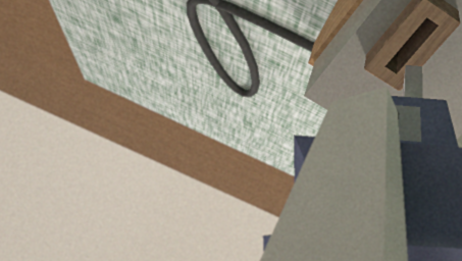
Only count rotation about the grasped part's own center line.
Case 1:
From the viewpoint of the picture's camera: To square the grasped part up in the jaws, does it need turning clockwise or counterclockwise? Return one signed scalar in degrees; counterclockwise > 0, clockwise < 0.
+23
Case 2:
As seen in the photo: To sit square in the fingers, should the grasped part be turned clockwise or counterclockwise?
Counterclockwise
